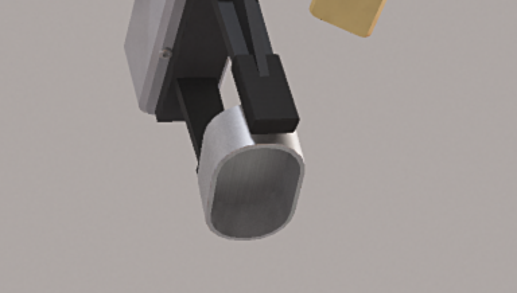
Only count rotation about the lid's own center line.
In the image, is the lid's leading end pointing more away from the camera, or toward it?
toward
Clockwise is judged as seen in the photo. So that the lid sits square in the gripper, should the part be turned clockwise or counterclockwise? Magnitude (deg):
clockwise, 5°
